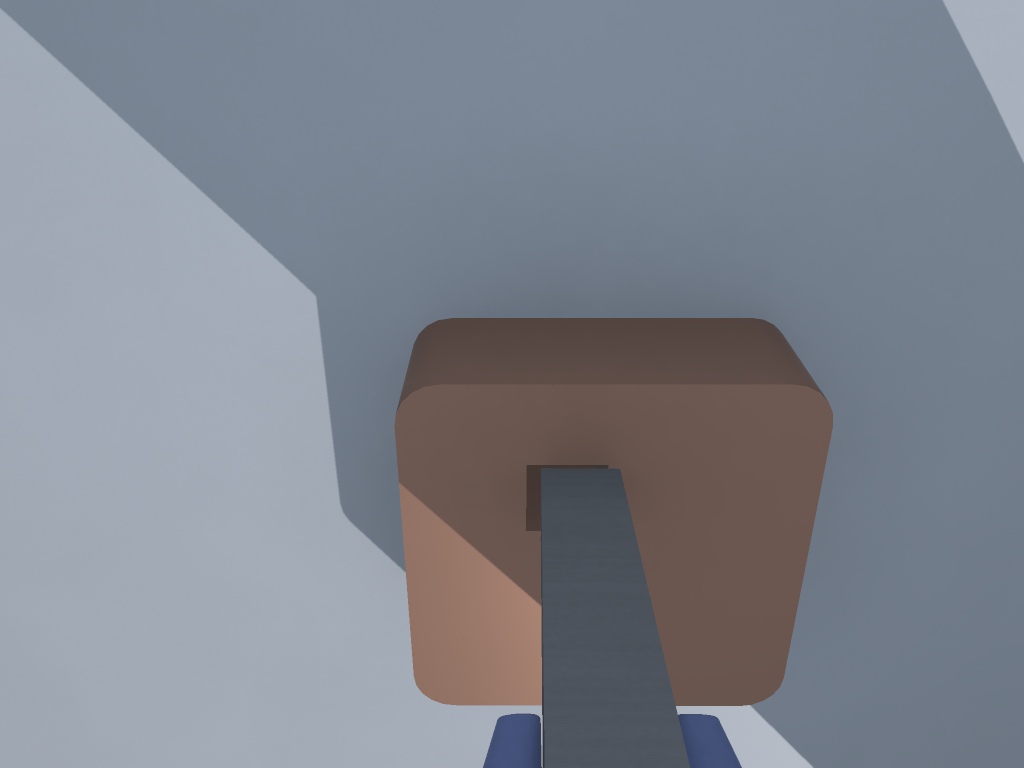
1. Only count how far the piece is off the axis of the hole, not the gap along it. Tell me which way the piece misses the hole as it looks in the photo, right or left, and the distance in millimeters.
Right, 2 millimeters
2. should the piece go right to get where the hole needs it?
no
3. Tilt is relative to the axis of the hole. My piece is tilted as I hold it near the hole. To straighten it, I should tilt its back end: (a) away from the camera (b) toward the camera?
a
